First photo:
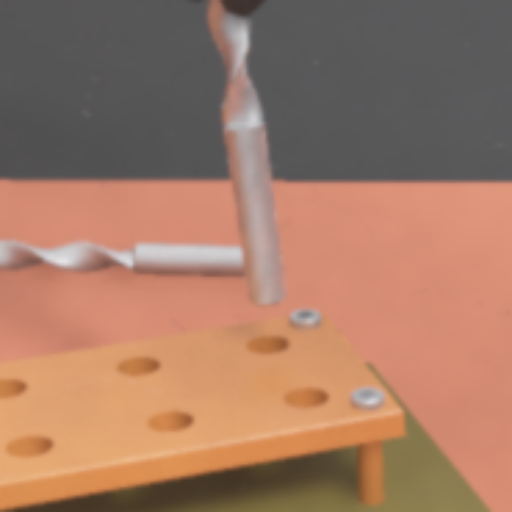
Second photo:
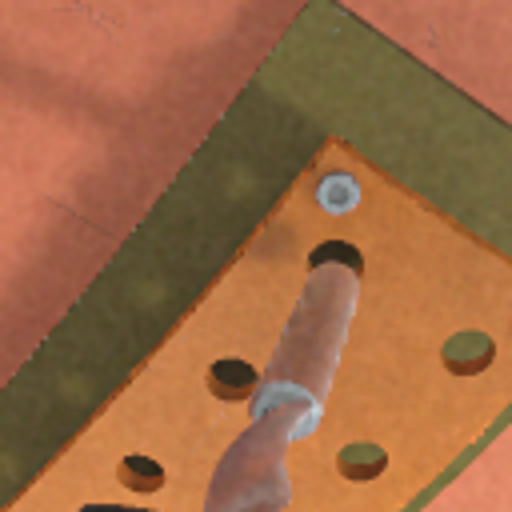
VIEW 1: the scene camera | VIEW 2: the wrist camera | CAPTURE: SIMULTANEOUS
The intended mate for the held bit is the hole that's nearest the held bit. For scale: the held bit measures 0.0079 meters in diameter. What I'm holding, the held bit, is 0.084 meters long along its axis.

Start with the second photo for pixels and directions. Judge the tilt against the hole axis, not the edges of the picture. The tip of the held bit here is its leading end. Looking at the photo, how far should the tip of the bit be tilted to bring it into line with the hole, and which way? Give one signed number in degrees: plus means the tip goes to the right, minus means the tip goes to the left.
-7°
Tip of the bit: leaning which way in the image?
Right
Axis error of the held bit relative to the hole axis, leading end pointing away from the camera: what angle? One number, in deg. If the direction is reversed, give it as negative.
1
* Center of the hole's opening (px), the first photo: (268, 344)
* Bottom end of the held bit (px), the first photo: (268, 301)
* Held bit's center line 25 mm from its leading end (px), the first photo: (251, 182)
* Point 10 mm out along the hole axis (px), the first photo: (265, 299)
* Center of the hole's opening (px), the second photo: (335, 265)
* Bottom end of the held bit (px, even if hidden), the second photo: (333, 285)
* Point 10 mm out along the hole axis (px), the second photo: (333, 292)
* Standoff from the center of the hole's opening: 9.3 mm
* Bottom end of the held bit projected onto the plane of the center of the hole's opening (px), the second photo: (335, 260)
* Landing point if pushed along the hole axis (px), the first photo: (270, 343)
